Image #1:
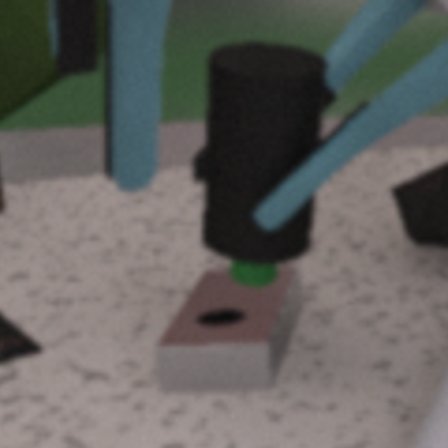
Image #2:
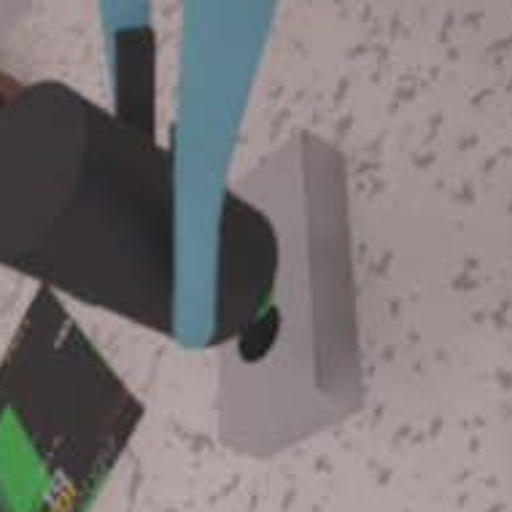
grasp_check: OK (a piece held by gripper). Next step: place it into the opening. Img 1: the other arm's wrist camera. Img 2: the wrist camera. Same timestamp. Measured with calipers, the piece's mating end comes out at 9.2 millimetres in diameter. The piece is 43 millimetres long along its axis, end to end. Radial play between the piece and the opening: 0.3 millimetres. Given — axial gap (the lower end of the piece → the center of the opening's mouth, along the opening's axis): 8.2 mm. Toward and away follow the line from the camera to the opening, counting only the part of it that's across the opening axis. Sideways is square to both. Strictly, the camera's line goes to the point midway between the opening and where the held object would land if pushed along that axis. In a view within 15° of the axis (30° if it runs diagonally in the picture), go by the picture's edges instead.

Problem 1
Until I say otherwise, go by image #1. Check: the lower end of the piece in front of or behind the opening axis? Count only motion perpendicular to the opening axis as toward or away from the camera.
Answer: In front

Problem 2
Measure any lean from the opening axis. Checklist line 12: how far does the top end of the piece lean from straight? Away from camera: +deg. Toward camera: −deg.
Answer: -10°

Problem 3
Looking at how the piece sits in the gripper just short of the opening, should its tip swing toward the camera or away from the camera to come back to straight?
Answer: Its tip should swing 10° toward the camera.

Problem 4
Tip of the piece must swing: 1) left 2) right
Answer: 2

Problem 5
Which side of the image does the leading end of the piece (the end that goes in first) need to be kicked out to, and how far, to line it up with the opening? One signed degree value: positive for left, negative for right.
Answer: -8°
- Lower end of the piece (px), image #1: [253, 276]
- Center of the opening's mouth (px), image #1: [221, 317]
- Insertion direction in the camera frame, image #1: [0.13, 0.93, 0.35]
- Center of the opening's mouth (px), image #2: [258, 332]
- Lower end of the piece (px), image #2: [250, 293]
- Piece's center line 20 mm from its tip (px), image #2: [157, 243]
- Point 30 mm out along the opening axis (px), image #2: [96, 258]
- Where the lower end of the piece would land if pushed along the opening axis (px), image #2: [292, 313]
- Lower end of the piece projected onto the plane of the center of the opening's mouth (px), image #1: [257, 317]

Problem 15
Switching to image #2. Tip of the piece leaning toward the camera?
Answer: No

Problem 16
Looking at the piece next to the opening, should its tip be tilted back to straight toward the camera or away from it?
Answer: Its tip should be tilted back toward the camera.
